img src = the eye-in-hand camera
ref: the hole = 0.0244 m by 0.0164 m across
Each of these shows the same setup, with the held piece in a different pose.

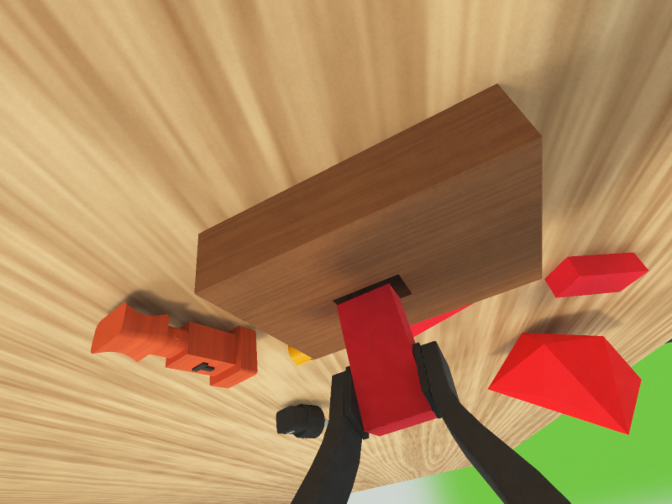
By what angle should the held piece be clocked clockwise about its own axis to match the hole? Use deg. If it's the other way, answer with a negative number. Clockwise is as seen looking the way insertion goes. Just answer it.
0

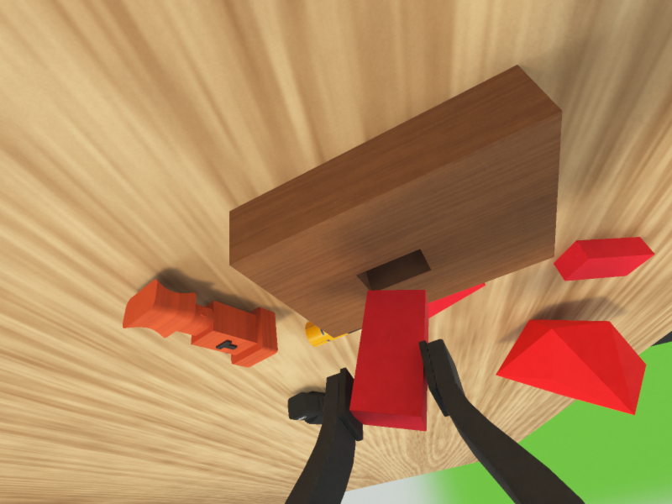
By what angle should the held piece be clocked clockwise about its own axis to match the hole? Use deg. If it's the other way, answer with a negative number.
-10

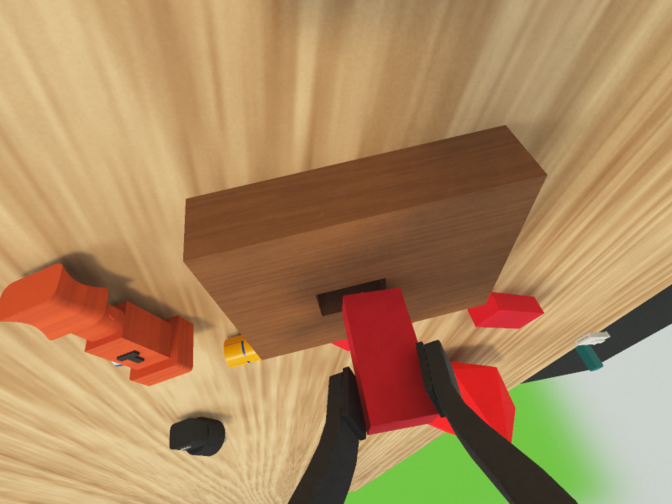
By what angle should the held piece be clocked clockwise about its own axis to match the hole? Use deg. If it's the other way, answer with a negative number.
-7

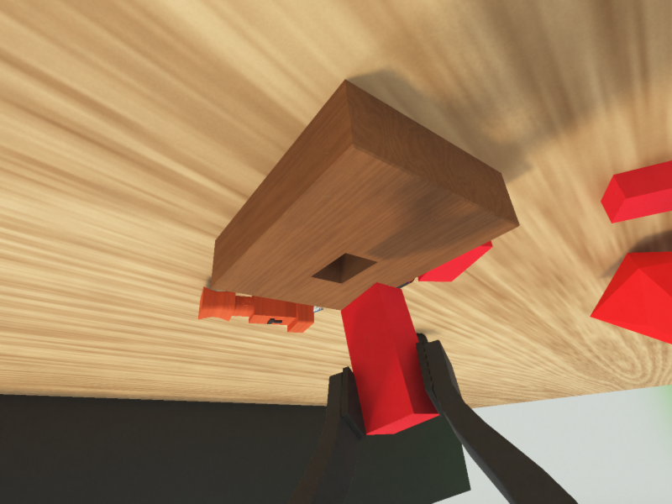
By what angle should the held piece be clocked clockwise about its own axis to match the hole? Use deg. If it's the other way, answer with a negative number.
-2

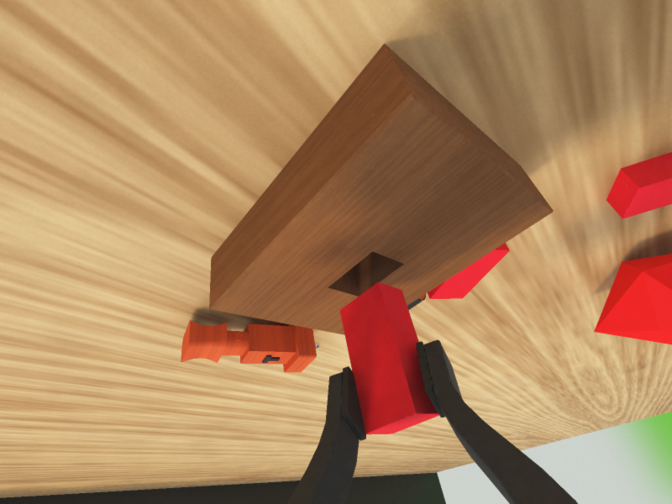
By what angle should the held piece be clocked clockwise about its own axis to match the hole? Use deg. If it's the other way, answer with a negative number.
0

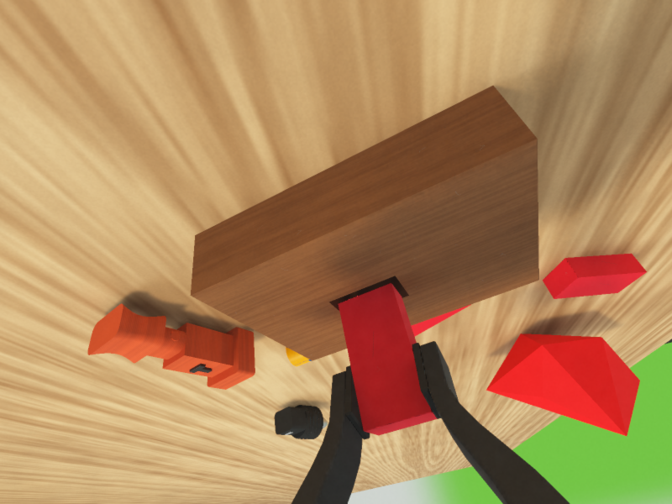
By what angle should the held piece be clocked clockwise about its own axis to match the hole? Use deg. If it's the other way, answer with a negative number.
0

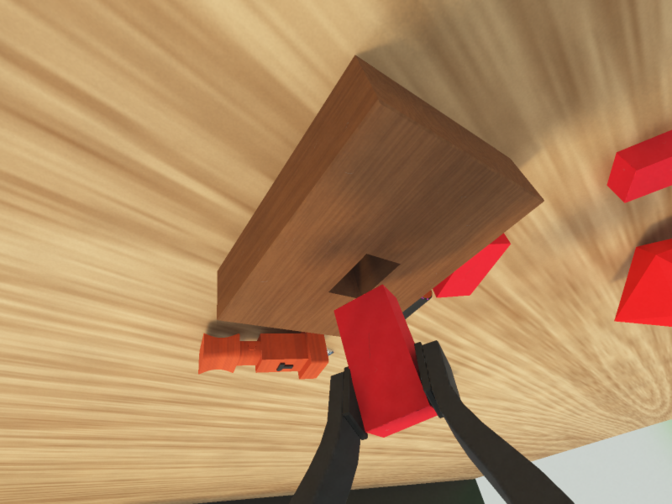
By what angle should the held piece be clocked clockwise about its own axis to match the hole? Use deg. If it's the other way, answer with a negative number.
-25

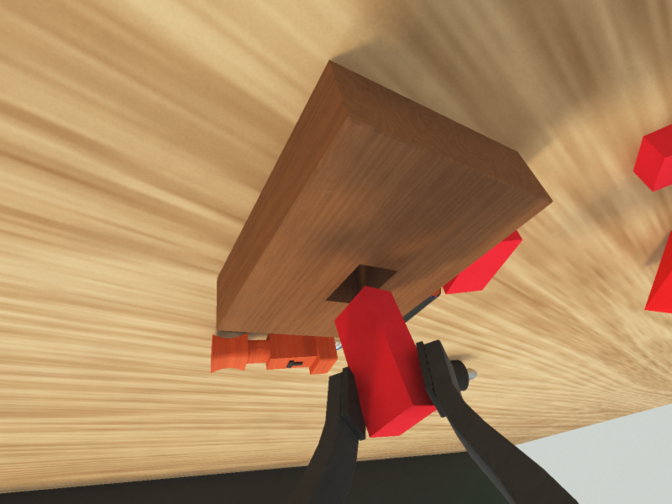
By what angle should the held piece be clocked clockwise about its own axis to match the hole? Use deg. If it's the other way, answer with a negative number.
-5
